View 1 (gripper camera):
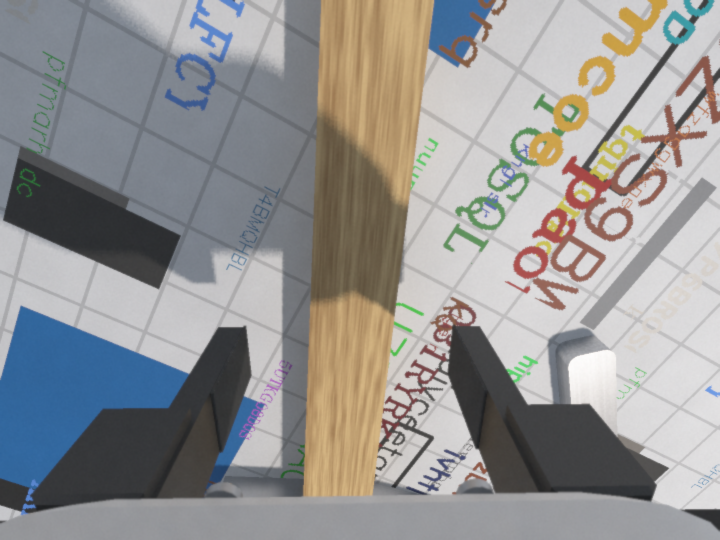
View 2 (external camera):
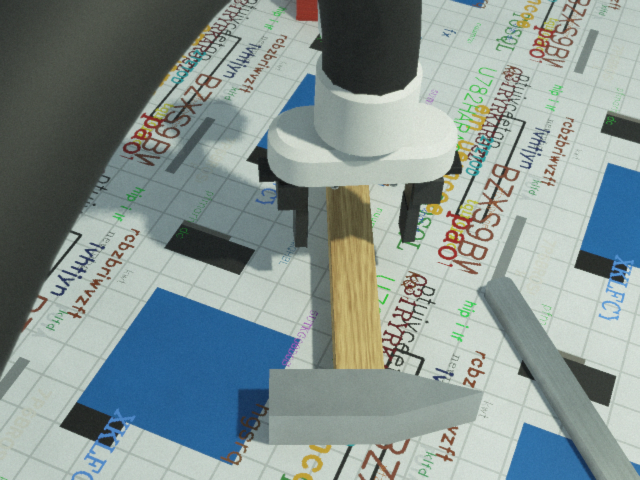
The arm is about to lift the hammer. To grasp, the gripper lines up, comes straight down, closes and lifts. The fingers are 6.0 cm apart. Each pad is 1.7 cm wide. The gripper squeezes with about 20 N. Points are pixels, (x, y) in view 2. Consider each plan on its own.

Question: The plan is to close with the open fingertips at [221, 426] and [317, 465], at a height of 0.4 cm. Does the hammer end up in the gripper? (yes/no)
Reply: no

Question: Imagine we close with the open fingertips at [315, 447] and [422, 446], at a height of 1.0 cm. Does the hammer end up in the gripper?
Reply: No.
